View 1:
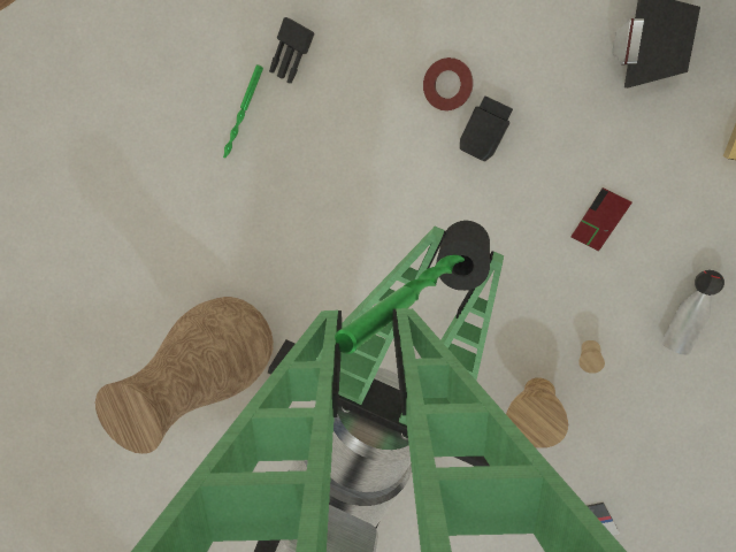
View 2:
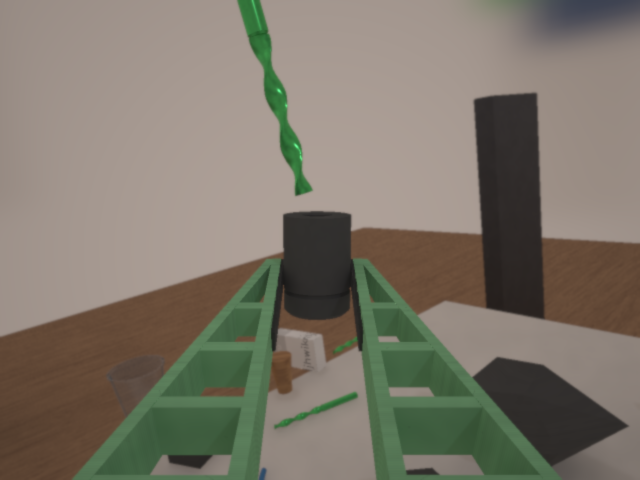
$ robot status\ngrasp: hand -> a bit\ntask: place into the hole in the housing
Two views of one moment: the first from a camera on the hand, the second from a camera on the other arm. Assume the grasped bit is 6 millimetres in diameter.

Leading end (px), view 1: x=456, y=258
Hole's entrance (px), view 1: x=462, y=266
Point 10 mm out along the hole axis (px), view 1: x=461, y=275
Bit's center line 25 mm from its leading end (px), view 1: x=431, y=277
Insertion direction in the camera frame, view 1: [0.21, -0.38, 0.90]
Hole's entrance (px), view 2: x=317, y=214
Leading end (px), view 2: x=304, y=193
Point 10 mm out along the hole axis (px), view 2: x=317, y=179
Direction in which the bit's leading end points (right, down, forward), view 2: [0.27, 0.94, 0.21]
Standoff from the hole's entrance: 5.8 mm
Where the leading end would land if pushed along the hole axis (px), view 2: x=304, y=213
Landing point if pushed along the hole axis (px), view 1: x=457, y=253
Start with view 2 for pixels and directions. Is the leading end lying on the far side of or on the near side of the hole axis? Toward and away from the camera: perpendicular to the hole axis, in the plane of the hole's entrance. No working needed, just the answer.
Far side
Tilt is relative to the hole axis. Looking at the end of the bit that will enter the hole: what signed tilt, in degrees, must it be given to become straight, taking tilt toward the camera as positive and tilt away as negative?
1.8°
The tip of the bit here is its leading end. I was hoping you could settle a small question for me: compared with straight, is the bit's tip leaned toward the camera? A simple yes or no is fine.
No
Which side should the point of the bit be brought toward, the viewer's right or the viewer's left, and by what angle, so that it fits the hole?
The viewer's left, 15.8°
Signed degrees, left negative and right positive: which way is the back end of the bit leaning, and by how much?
-15.8°
